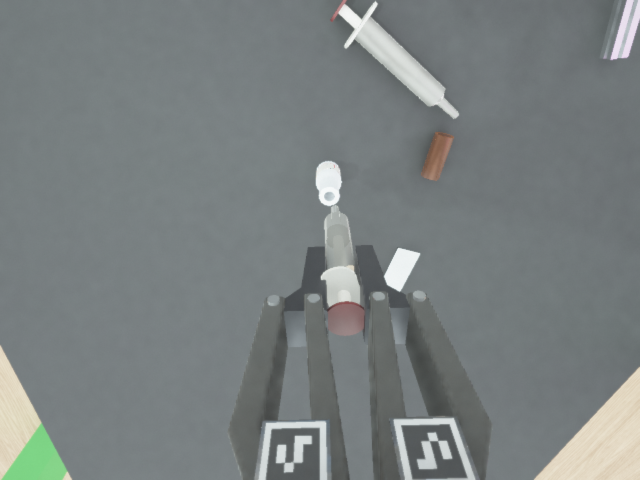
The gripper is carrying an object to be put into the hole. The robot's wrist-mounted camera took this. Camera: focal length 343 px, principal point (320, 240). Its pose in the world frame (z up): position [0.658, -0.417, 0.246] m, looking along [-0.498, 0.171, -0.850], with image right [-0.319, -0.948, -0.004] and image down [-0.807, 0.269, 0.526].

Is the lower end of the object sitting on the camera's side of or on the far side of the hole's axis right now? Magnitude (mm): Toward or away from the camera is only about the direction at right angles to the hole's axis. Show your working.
Tip at (335, 208), hole at (329, 196)
Gap along the axis ≈ 6.4 mm
Pushed straight in, it lands at (334, 204)
Its miss has a component of 7.8 px away from the camera
Scale that way ≈ 1.4 px/mm
Offset = 7.8 / 1.4 = 5.6 mm
Answer: Far side, 5.6 mm
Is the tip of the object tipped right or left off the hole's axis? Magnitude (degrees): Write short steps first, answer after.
Tip at (335, 208)
50 mm back along its center line: (339, 250)
If it were straight, that would be at (338, 251)
The difference has a component of 1.0 px right
At about 1.95 px/mm, that's 1.0 / 1.95 = 0.5 mm
Its back end leans asin(0.5 / 50) = 1° that way, so its tip points left
Answer: Left, 1°
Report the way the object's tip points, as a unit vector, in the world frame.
[-0.01, 0.01, -1.00]
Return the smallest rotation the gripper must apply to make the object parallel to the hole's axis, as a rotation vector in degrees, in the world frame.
[-1, -1, 0]
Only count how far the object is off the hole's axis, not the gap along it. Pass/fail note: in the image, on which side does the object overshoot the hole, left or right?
Right
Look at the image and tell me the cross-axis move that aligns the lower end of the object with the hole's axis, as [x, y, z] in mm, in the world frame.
[6.2, 1.7, 0.0]
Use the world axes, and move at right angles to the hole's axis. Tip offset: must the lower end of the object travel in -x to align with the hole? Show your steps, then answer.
Move right ≈ -3.2 mm, along [-0.25, -0.97, 0.00]
Move away from the camera ≈ -5.6 mm, along [-0.97, 0.25, 0.00]
x: -3.2 × -0.25 + -5.6 × -0.97 = 6.2 mm
Answer: No
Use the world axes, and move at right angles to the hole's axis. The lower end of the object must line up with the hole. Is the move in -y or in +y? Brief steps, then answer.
Move right ≈ -3.2 mm, along [-0.25, -0.97, 0.00]
Move away from the camera ≈ -5.6 mm, along [-0.97, 0.25, 0.00]
y: -3.2 × -0.97 + -5.6 × 0.25 = 1.7 mm
Answer: +y
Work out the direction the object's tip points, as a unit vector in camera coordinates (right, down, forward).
[-0.01, -0.51, 0.86]
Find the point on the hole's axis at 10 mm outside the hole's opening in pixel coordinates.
(329, 203)
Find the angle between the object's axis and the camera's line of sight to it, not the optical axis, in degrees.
26°
